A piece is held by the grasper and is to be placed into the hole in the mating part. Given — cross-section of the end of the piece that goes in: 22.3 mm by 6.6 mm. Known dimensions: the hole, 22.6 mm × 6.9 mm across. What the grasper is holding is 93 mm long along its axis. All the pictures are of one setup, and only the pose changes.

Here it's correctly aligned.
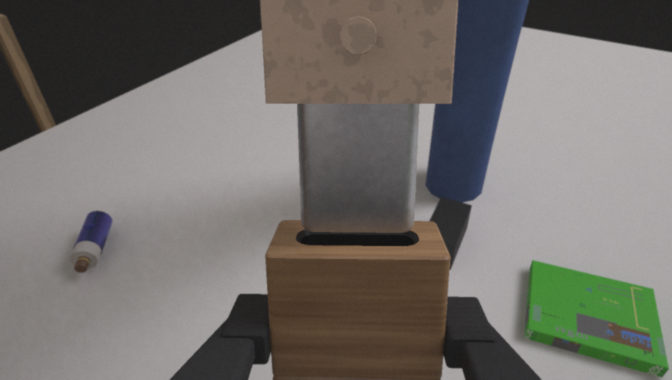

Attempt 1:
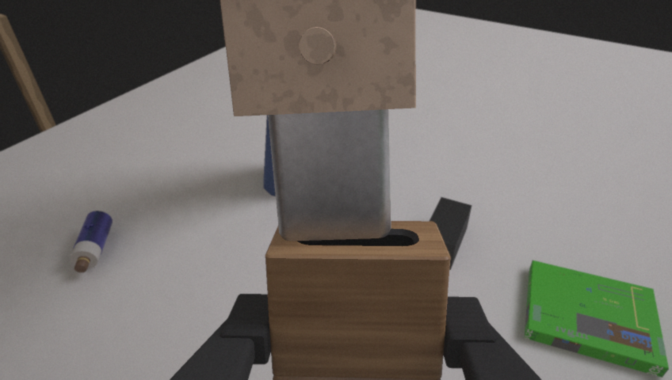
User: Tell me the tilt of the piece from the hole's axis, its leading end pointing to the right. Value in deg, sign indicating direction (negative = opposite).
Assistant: 3
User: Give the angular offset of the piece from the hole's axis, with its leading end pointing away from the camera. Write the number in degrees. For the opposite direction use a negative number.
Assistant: -1
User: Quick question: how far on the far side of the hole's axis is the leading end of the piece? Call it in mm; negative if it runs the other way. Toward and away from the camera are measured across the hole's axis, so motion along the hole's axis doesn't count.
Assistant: 0.1
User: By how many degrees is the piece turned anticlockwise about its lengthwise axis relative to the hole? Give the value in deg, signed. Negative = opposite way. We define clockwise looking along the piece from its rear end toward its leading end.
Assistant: 0
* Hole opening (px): [357, 236]

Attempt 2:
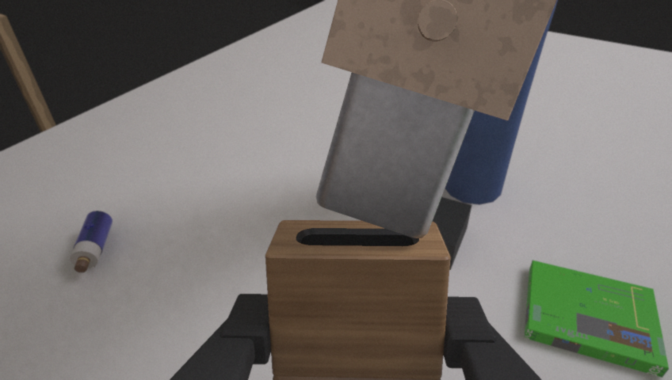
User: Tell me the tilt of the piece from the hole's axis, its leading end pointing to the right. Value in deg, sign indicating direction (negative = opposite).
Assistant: -17
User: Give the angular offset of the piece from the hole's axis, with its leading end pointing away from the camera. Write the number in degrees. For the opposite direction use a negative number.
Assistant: 0
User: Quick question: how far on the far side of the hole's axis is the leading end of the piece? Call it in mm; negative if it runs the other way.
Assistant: -2.7
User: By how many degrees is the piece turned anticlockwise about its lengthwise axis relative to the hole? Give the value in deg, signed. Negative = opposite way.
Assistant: -7
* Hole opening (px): [357, 236]

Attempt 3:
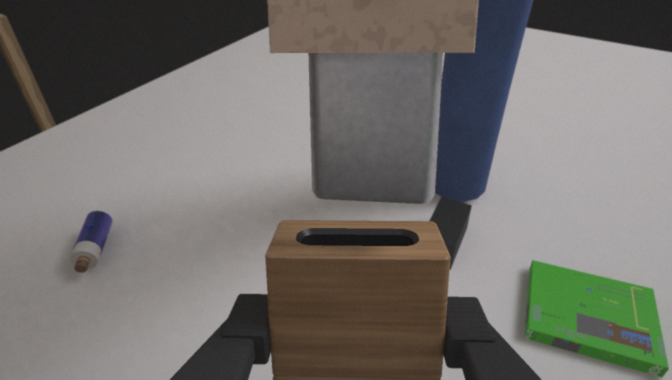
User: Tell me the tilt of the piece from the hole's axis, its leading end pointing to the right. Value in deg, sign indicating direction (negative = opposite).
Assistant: 0
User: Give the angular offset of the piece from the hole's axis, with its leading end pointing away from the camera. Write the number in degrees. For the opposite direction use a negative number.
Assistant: 0
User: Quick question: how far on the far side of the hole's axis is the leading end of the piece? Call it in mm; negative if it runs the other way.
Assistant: -4.9
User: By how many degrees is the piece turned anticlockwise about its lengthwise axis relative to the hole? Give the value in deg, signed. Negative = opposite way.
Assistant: -7
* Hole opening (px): [357, 236]
